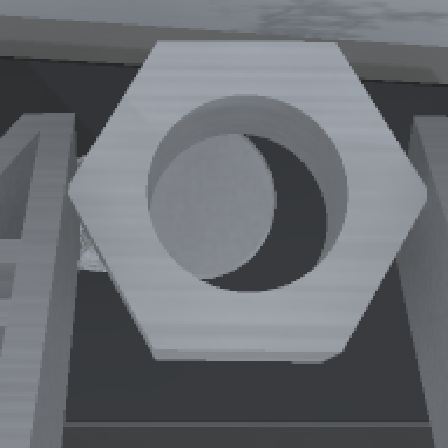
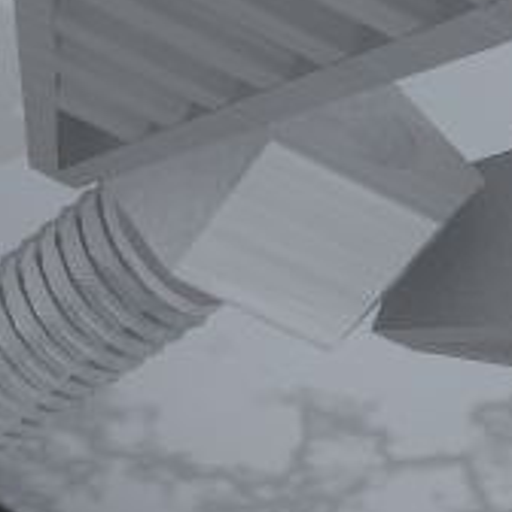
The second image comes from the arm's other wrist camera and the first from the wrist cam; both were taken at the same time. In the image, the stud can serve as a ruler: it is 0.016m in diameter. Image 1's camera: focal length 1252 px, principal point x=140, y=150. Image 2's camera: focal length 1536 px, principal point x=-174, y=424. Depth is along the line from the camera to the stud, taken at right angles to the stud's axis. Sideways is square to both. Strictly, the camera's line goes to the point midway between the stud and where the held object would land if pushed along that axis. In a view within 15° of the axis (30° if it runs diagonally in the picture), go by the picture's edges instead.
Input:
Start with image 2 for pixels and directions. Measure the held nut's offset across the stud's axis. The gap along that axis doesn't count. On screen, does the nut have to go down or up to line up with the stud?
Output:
Up

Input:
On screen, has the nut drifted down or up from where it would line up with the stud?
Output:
Down

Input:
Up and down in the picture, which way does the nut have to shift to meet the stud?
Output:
Up

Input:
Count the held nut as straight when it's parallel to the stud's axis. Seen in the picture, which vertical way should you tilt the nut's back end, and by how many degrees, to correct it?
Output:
Down, 16°

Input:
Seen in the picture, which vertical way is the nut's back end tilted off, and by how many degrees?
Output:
Up, 16°
